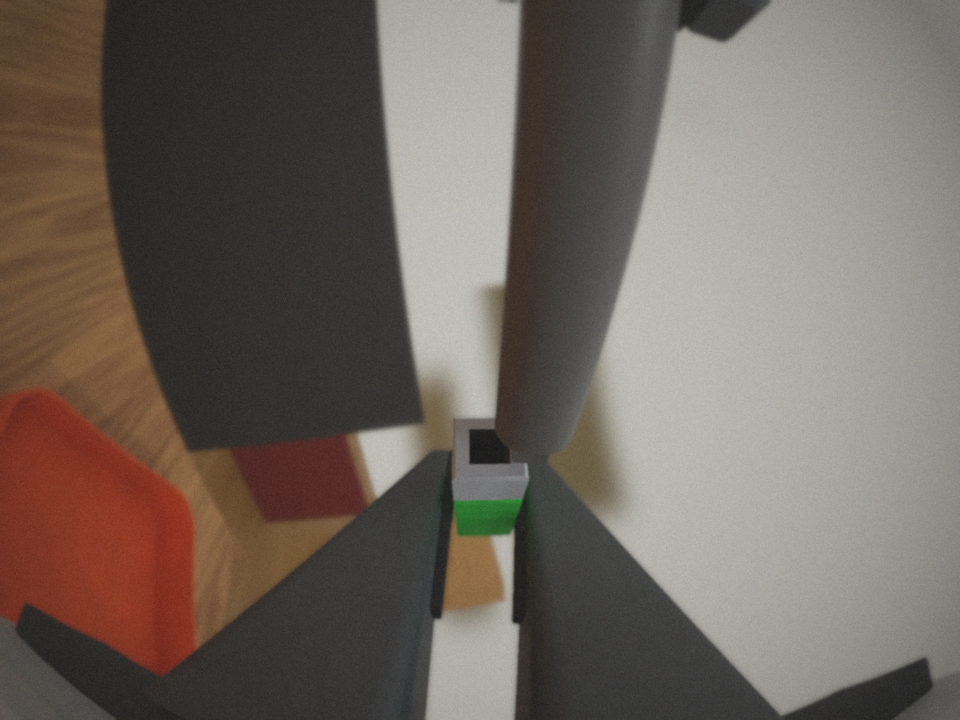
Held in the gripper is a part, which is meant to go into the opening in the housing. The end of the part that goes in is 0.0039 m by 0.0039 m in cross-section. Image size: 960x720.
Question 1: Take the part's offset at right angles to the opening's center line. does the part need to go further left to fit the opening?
yes
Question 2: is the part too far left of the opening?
no
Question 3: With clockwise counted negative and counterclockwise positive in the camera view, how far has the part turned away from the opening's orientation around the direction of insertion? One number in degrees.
-7°
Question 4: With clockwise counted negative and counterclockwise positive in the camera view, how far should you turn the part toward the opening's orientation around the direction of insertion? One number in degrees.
+7°
